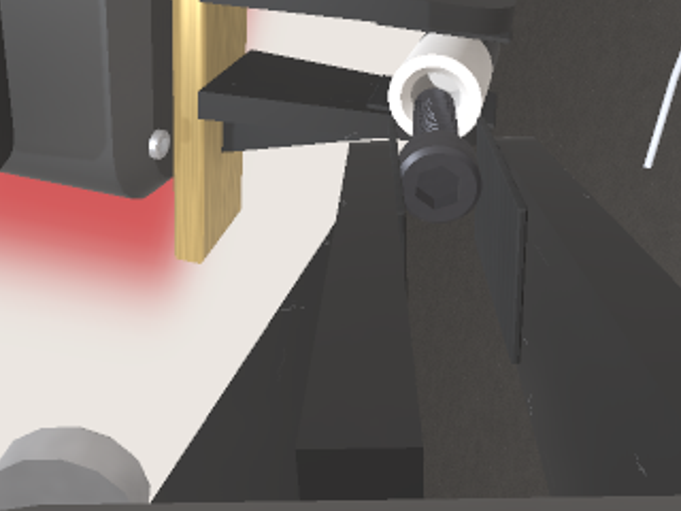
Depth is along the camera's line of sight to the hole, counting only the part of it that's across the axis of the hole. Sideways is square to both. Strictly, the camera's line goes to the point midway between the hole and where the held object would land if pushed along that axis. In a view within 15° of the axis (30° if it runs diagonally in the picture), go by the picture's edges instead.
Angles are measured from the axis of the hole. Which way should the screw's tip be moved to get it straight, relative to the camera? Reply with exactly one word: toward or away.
toward

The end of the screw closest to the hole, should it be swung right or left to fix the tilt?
It should be swung right.

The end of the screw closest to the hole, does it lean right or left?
It leans left.

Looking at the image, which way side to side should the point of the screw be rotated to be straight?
Right
